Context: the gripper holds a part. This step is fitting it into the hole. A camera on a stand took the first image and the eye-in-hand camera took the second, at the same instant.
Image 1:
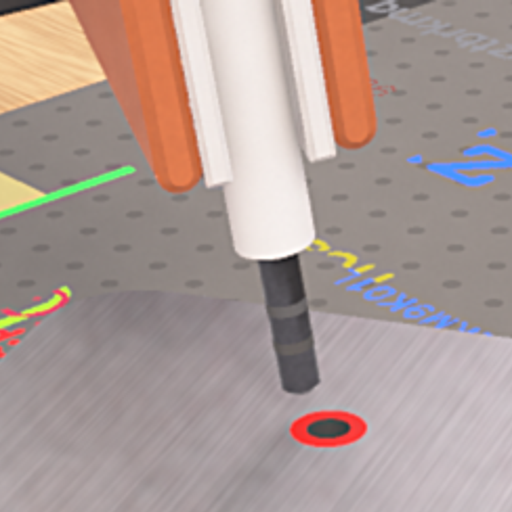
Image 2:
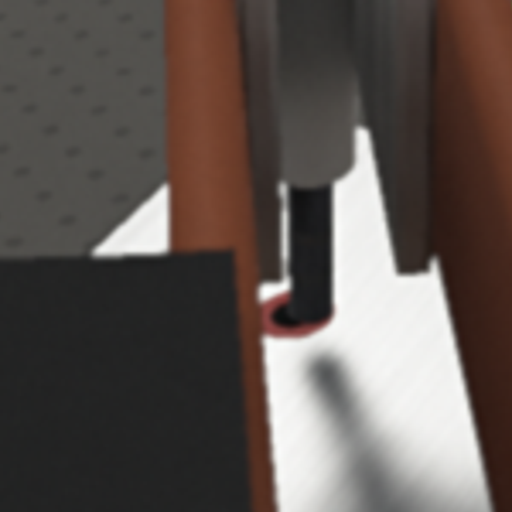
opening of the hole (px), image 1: (328, 428)
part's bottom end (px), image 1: (301, 388)
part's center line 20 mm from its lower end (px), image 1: (262, 174)
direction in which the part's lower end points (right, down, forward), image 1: [0.18, 0.83, 0.53]
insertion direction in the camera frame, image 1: [0.06, 0.84, 0.53]
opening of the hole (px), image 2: (294, 314)
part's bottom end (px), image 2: (311, 315)
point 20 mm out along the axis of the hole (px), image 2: (255, 96)
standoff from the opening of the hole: 2 mm
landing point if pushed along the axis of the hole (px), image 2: (316, 339)
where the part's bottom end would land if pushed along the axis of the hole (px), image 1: (302, 412)
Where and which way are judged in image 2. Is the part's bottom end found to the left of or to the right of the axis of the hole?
right
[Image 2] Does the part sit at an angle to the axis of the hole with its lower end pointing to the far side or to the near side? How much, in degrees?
1 degree to the far side
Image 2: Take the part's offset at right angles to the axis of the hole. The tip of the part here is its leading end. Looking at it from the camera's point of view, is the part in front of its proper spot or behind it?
front
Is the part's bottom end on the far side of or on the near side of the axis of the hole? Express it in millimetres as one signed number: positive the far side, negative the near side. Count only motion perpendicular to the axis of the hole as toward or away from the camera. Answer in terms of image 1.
3
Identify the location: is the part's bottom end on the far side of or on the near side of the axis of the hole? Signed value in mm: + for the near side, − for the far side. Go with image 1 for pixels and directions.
-3
